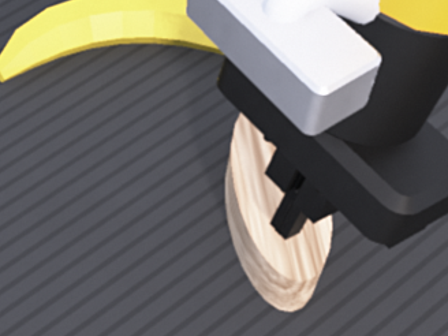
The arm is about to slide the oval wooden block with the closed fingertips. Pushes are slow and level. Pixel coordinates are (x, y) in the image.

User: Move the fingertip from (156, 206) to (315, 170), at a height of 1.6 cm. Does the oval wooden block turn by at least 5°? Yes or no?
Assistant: Yes
